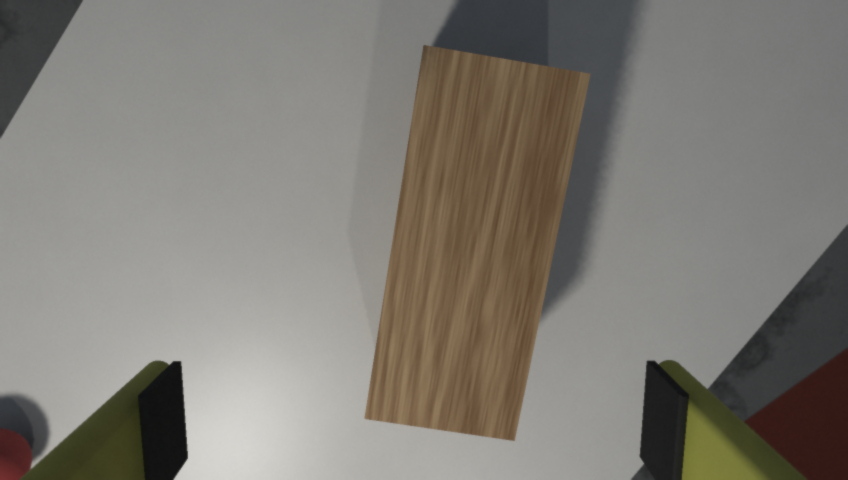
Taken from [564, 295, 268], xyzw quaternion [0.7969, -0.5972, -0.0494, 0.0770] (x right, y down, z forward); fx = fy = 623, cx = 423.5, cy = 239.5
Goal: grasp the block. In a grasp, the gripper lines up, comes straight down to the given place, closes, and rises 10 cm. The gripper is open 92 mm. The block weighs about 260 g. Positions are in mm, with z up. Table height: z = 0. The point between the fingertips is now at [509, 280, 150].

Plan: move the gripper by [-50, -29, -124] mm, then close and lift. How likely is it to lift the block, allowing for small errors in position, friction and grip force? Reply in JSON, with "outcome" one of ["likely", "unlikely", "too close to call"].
{"outcome": "too close to call"}

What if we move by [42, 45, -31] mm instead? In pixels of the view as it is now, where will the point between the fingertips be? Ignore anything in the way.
[279, 137]

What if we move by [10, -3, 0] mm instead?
[444, 367]

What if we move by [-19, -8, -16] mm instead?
[423, 462]

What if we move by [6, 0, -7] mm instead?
[423, 367]

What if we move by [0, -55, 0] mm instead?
[672, 478]

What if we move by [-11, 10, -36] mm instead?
[367, 375]

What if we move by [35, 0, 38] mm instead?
[488, 299]
